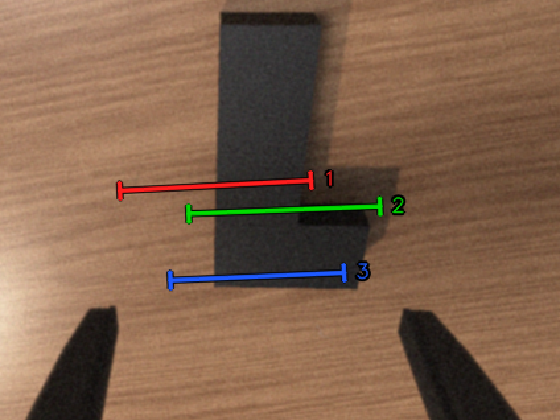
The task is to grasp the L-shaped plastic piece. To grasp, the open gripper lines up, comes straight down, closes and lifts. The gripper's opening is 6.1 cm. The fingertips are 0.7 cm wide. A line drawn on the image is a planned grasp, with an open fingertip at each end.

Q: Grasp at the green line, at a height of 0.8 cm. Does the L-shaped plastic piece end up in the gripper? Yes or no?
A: Yes
